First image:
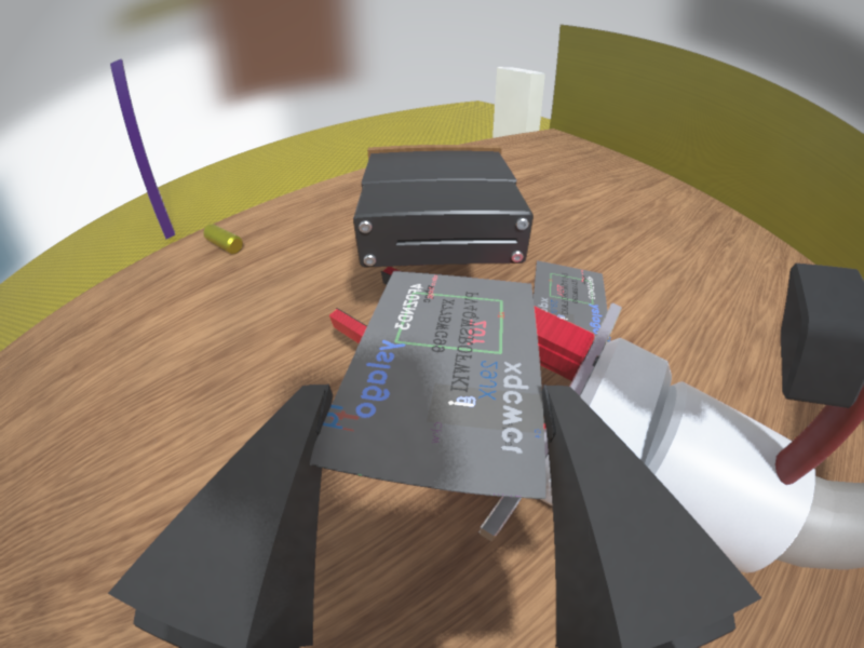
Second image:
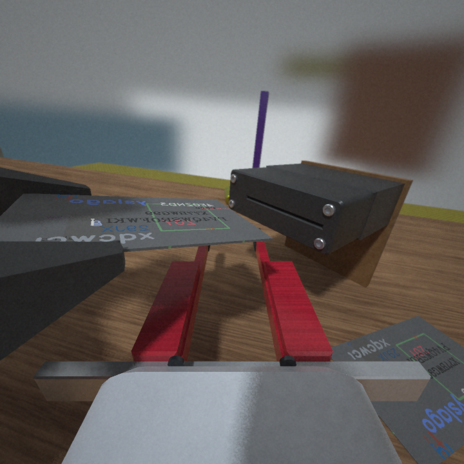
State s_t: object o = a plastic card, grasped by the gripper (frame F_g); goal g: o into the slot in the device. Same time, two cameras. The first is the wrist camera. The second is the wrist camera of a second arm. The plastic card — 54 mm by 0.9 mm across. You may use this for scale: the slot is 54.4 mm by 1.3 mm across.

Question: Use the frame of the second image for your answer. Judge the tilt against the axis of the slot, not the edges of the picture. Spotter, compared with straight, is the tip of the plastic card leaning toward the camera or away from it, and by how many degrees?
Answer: Toward the camera, 7°
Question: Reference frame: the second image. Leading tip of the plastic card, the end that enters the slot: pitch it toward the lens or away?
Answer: Away
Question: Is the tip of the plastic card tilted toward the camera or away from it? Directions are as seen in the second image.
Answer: toward
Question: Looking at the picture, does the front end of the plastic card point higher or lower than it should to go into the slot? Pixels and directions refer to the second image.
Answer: lower
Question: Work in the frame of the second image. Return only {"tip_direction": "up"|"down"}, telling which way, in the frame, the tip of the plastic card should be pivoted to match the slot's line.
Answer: {"tip_direction": "up"}
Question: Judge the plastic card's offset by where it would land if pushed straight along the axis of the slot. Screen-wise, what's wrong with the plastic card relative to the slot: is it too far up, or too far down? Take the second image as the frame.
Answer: It's too far up on the screen.
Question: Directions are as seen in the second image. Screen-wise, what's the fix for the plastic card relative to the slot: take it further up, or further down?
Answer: Take it further down on the screen.
